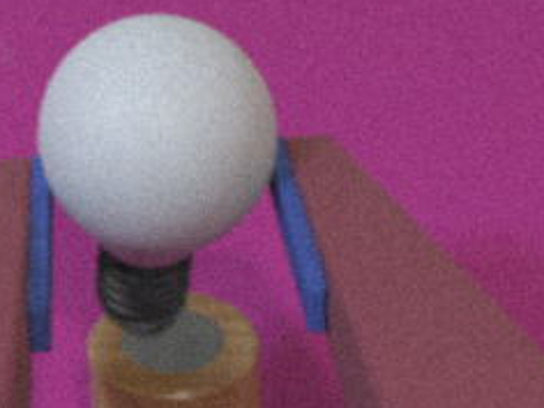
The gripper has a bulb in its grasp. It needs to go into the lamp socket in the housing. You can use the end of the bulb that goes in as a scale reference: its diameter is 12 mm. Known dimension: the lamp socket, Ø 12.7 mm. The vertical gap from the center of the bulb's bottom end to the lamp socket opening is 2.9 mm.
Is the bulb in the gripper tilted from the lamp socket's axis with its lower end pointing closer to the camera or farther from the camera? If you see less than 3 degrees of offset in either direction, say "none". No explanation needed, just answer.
Farther
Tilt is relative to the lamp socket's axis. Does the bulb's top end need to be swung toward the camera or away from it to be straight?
The top end needs to be swung away from the camera.
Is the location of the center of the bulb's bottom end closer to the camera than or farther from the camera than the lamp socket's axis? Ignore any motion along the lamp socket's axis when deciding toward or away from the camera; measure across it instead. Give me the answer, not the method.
Farther
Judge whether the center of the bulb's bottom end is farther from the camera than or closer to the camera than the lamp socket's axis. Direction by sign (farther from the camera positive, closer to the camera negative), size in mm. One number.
6
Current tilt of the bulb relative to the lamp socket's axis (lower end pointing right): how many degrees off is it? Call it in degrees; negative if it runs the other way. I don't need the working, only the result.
-6
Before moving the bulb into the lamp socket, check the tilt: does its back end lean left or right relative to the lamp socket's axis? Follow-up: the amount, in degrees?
Right, 6 degrees
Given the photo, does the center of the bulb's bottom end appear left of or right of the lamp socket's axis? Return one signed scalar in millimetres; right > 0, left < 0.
-4
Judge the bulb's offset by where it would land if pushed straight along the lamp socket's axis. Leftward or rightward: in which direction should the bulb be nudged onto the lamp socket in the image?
Rightward
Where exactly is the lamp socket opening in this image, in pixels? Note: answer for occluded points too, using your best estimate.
(172, 339)
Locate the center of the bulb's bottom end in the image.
(140, 294)
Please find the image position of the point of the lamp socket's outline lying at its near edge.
(174, 372)
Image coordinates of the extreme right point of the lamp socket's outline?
(223, 337)
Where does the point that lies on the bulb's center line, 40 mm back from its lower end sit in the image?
(164, 51)
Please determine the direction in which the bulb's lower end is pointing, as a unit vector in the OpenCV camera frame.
[-0.03, 0.82, 0.57]
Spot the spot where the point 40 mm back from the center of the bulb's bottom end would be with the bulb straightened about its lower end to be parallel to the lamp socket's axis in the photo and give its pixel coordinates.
(123, 3)
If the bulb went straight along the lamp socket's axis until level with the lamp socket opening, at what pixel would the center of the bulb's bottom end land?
(142, 313)
